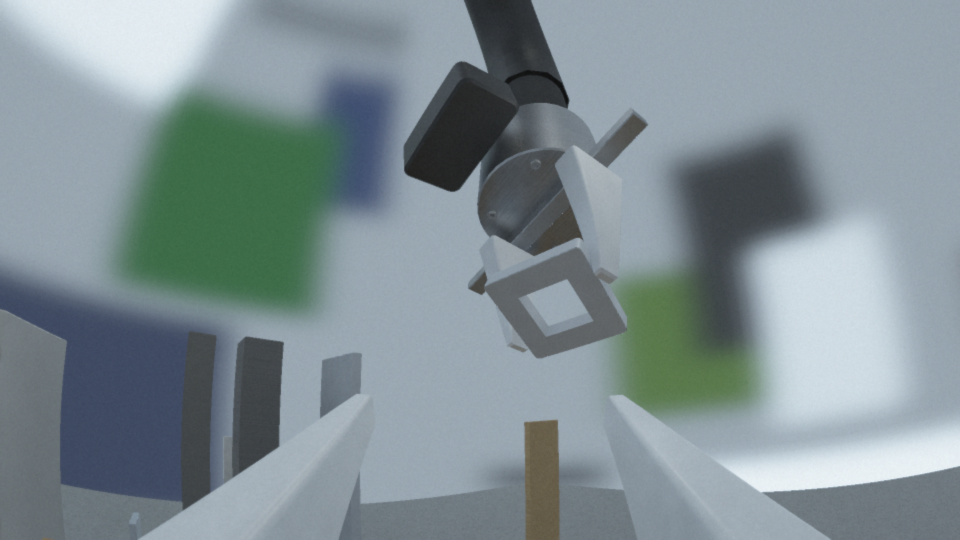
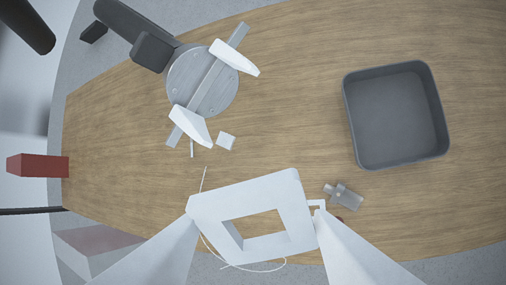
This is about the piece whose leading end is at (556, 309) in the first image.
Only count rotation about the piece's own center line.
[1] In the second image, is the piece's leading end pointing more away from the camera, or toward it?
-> away
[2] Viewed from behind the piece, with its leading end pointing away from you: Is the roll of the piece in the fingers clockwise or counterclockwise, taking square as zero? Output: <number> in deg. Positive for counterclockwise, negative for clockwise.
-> 19.9
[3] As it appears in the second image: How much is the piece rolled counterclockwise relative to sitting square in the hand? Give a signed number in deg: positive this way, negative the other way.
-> 19.9
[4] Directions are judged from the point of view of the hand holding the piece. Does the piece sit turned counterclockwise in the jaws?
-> yes
